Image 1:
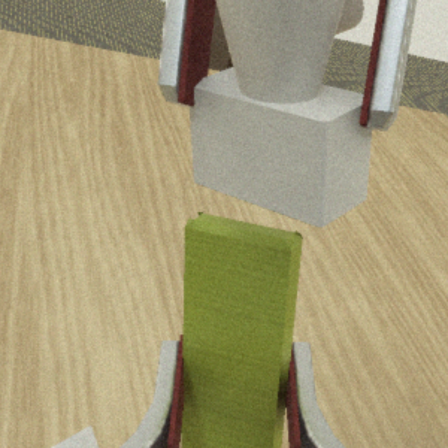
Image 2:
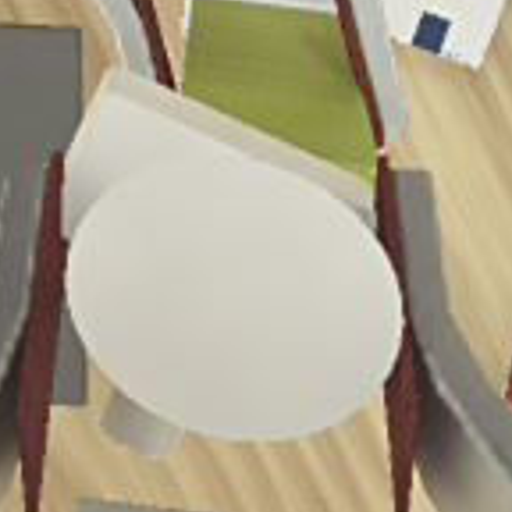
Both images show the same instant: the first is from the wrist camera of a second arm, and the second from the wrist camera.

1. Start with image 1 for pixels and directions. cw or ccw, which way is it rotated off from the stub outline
cw

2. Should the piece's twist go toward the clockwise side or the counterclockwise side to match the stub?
counterclockwise
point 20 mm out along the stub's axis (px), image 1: (251, 92)
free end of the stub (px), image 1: (243, 225)
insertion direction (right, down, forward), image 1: [-0.05, 0.85, 0.53]

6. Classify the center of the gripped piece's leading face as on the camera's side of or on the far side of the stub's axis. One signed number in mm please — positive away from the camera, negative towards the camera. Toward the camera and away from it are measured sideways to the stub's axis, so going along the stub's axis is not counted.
-4
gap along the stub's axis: 7 mm
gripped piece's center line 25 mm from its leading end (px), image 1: (279, 7)

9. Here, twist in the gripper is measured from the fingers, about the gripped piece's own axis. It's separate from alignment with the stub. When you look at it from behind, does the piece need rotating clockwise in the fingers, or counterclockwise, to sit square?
counterclockwise

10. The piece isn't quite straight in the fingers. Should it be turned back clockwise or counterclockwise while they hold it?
It should be turned back counterclockwise, 25 degrees.
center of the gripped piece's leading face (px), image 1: (277, 191)
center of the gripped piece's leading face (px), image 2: (213, 184)
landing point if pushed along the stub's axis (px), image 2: (213, 158)
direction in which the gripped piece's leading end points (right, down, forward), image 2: [-0.07, -0.22, 0.97]

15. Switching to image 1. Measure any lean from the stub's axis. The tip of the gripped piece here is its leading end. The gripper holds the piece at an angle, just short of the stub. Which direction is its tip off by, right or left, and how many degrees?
Right, 4 degrees

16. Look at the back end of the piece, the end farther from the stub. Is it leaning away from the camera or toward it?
Toward it

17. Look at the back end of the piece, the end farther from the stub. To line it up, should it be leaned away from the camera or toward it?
Away
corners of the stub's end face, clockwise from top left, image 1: (185, 220), (199, 209), (302, 231), (291, 243)
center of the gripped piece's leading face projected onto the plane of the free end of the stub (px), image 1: (274, 237)
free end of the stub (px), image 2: (276, 187)

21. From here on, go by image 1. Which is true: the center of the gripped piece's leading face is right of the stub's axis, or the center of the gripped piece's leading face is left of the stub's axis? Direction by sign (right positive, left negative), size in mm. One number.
5

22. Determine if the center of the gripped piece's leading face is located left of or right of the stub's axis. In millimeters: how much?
right, 5 mm
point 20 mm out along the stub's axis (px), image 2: (282, 270)

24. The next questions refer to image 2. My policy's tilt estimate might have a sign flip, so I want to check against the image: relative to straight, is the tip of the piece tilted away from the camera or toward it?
The tip is tilted away from the camera.

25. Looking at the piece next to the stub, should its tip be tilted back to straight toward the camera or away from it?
Its tip should be tilted back toward the camera.
